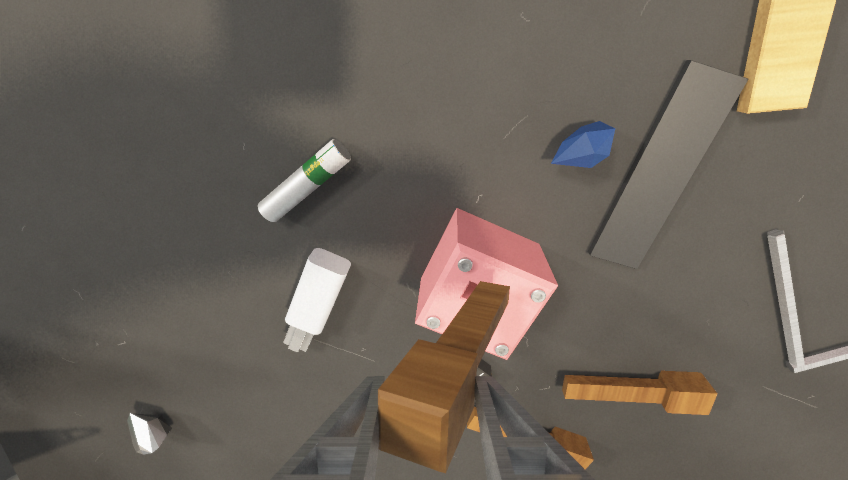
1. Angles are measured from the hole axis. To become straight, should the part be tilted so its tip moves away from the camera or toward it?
It should be tilted so its tip moves toward the camera.
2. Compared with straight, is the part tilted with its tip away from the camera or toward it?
It's tilted with its tip away from the camera.
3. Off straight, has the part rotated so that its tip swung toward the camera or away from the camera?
Away from the camera
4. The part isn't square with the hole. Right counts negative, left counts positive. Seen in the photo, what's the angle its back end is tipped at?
17°
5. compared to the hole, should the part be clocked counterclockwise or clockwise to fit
clockwise
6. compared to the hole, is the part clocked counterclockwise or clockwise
counterclockwise
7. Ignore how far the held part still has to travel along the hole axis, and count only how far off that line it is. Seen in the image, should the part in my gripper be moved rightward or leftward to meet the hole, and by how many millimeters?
Leftward, 5.1 mm
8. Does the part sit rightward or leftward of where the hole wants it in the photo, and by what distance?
Rightward, 5.1 mm
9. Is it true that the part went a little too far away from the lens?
No
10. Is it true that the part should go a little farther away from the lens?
Yes
